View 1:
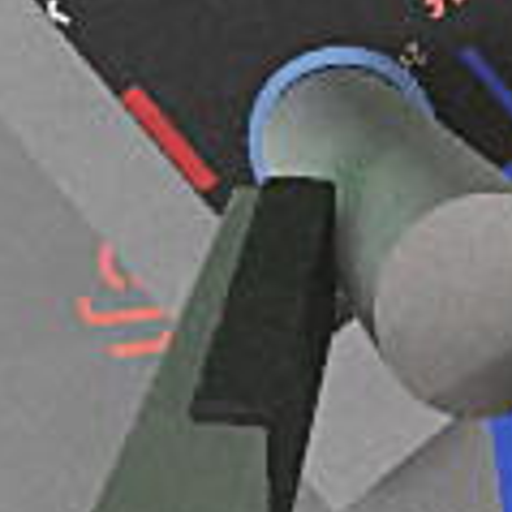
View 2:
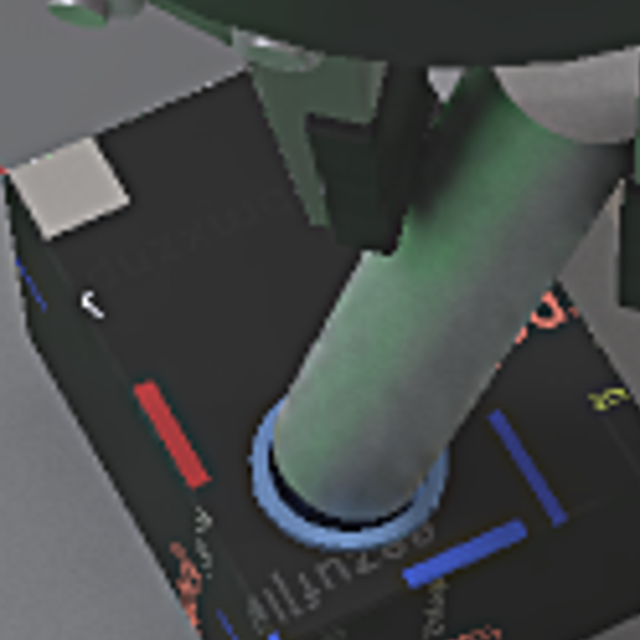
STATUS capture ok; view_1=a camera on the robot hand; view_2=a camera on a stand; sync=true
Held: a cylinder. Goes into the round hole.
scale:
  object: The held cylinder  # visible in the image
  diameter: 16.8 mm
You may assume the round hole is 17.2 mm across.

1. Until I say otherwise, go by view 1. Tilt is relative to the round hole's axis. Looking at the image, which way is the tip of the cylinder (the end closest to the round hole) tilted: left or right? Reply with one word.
left

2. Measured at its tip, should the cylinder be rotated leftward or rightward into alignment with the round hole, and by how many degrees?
Rightward, 16°

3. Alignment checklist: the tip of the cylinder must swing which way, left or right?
right
